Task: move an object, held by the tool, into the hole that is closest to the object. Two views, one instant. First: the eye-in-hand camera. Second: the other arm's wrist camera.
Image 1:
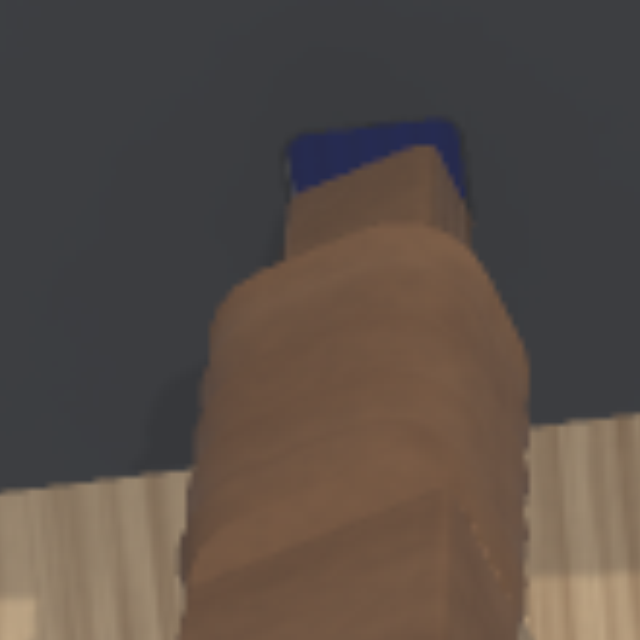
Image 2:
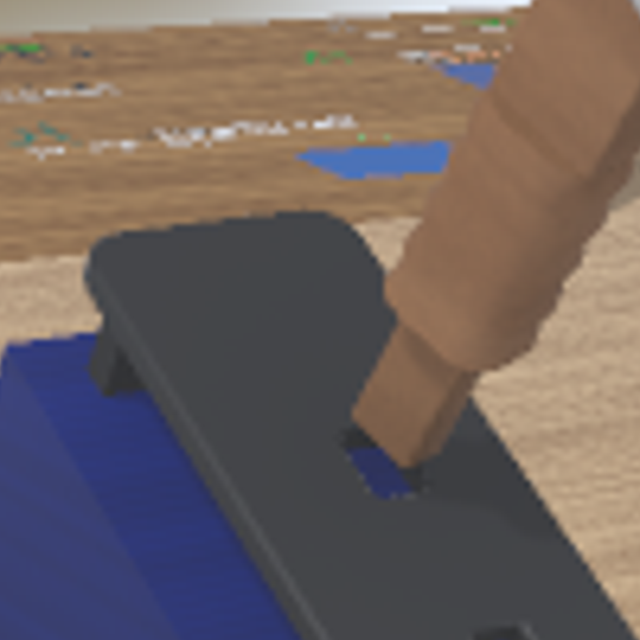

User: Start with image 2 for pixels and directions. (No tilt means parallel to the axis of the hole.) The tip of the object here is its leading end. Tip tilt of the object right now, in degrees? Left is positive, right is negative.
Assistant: +3.7°

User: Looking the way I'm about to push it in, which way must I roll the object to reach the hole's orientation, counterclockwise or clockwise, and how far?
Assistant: Clockwise, 18.0°.

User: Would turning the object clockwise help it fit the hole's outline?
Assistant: Yes.

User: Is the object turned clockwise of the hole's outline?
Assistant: No.
